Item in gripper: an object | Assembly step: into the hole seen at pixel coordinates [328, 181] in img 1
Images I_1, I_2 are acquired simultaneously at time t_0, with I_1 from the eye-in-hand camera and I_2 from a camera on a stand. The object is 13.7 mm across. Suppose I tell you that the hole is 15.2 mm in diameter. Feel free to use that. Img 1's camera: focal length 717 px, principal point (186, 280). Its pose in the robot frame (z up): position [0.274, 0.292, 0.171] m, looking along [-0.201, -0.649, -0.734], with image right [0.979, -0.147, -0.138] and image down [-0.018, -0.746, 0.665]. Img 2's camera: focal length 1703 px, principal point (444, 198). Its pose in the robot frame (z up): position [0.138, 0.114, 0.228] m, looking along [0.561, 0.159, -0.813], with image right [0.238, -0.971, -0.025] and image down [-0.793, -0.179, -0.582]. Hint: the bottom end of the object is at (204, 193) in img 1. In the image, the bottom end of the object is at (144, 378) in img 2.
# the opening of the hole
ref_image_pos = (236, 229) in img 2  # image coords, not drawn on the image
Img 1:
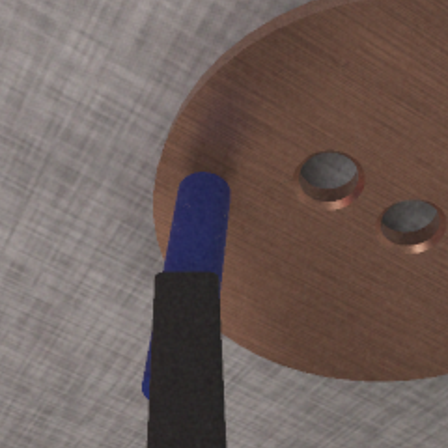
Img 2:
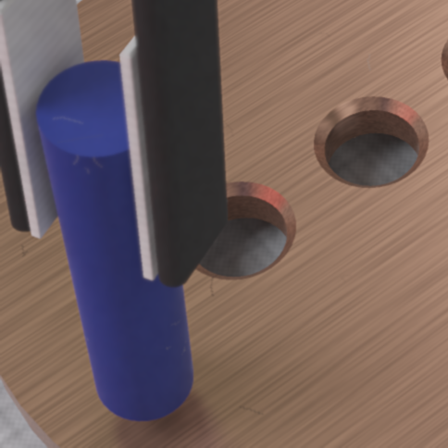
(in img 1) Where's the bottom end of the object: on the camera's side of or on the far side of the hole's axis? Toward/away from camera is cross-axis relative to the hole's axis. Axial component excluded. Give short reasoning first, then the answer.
Img 1: tip at (204, 193), hole at (328, 181)
Img 2: tip at (144, 378), hole at (236, 229)
Let g be the gap along the axis, d the offset away from img 1's camera, and s the offset to the right in img 1
s ≈ -31.3 mm
In img 1 it looks 1.8 mm out along the axis: 0.56 g + 0.82 d + 0.12 s = 1.8
In img 2 it looks -17.6 mm out along the axis: 0.58 g - 0.49 d + 0.65 s = -17.6
Solving: g = 6.6 mm, d = 2.2 mm
Answer: Far side
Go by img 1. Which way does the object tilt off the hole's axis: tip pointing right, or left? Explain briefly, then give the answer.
Tip at (204, 193)
20 mm back along its center line: (196, 247)
If it were straight, that would be at (194, 241)
The difference has a component of 2.3 px right
At about 4.2 px/mm, that's 2.3 / 4.2 = 0.5 mm
Its back end leans asin(0.5 / 20) = 1° that way, so its tip points left
Answer: Left
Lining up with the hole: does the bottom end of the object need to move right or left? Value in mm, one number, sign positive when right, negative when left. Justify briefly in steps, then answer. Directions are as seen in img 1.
Tip at (204, 193), hole at (328, 181)
Gap along the axis ≈ 6.7 mm
Pushed straight in, it lands at (207, 178)
Its miss has a component of 120.7 px left
Scale that way ≈ 3.86 px/mm
Offset = 120.7 / 3.86 = 31.3 mm
Answer: 31.3
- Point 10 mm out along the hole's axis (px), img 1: (328, 204)
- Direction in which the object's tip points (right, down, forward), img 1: [0.11, -0.73, 0.68]
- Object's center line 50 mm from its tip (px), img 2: (108, 167)
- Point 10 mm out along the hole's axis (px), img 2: (228, 191)
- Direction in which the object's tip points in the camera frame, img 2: [-0.06, 0.58, 0.81]
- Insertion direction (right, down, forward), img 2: [0.03, 0.58, 0.81]
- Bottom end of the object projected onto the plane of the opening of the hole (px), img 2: (152, 401)
